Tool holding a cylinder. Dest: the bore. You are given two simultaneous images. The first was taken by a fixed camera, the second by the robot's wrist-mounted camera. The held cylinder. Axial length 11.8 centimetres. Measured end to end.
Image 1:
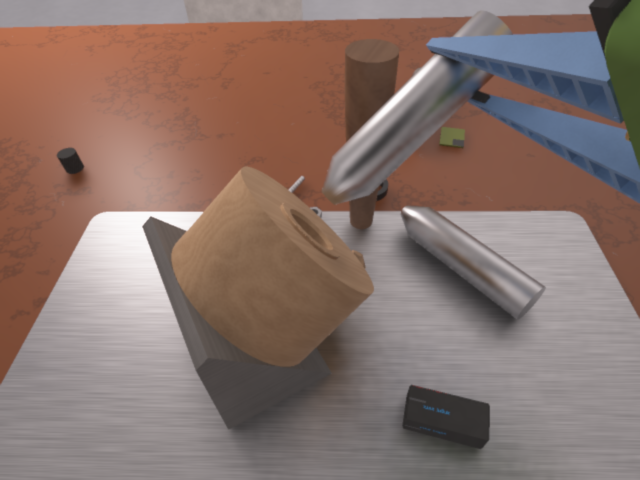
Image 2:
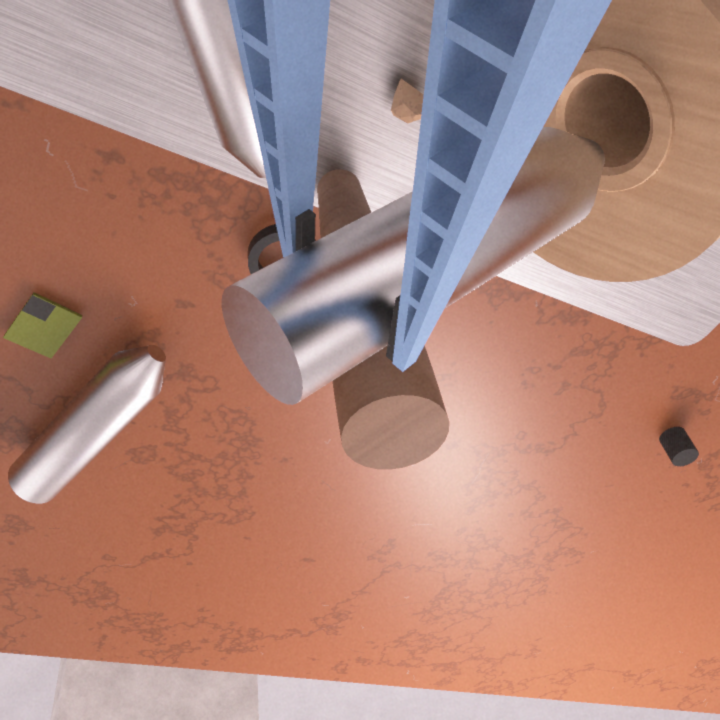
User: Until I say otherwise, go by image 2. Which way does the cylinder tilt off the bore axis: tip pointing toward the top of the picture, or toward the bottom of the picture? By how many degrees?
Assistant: 2° down

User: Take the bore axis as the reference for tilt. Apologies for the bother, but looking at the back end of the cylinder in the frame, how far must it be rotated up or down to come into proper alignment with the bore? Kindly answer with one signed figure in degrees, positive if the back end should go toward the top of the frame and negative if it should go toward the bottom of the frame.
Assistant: -2°

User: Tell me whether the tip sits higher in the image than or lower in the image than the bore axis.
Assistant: lower

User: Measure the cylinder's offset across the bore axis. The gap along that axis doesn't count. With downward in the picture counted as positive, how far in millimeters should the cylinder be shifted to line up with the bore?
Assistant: -6 mm

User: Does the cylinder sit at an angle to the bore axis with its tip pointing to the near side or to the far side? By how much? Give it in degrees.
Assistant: 2° to the near side

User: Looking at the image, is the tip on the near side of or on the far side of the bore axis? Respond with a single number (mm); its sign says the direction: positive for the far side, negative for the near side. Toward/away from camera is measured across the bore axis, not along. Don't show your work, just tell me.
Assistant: -5

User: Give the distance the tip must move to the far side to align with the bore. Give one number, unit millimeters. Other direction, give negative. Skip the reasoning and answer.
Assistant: +5
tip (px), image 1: x=327, y=198
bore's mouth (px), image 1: x=311, y=229
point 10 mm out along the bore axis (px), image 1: x=323, y=216
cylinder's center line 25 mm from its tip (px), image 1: x=361, y=165
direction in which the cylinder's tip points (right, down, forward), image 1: [-0.71, 0.68, 0.16]
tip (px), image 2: x=589, y=157
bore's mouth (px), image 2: x=602, y=124
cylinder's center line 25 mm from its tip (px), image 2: x=534, y=188
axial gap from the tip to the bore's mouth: 20 mm
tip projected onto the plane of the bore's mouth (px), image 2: x=625, y=132
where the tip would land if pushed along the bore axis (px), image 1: x=303, y=224
